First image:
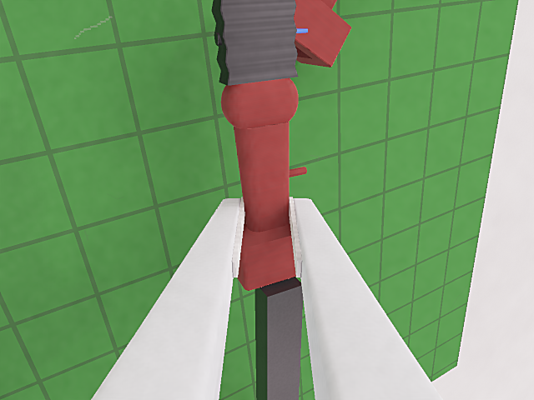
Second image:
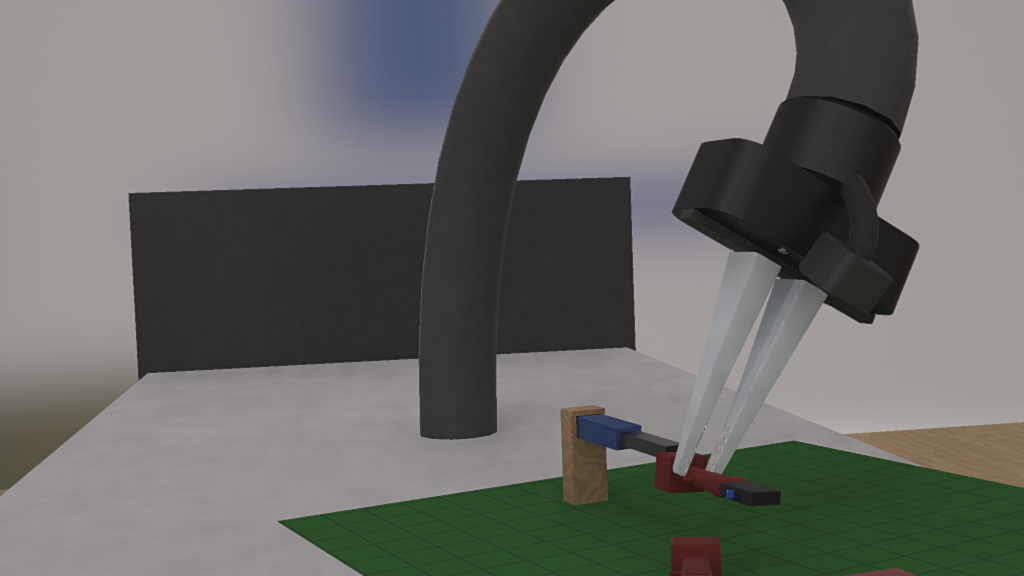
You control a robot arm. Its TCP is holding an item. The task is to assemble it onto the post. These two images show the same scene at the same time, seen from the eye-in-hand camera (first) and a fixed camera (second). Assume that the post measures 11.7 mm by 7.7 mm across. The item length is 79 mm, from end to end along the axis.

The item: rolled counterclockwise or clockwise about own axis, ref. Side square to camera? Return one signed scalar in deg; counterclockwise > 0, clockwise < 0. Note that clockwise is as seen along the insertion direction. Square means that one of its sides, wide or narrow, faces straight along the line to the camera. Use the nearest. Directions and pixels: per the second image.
16
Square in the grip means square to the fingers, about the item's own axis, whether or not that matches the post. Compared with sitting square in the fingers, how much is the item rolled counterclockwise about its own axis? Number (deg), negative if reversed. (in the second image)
23
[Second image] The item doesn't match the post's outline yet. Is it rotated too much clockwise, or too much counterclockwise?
It's rotated too much clockwise.
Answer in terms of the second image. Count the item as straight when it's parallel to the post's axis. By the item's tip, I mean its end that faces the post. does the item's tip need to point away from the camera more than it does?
yes
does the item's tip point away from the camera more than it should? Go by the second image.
no
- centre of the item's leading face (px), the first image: [270, 263]
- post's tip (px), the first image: [279, 283]
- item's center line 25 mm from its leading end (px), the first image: [265, 188]
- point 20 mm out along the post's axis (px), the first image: [279, 221]
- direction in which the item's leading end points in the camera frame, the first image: [0.06, 0.91, 0.42]
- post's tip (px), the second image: [675, 452]
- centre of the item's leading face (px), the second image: [673, 469]
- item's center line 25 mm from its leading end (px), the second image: [700, 478]
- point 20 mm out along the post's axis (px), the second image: [695, 458]
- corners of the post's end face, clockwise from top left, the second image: [665, 446], [684, 444], [685, 458], [666, 460]
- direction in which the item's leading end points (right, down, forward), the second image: [-0.45, -0.05, 0.89]
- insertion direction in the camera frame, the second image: [-0.40, -0.04, 0.92]
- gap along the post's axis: 0.9 mm
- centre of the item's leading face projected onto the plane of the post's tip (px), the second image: [672, 469]
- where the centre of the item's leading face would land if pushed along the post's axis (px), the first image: [270, 266]
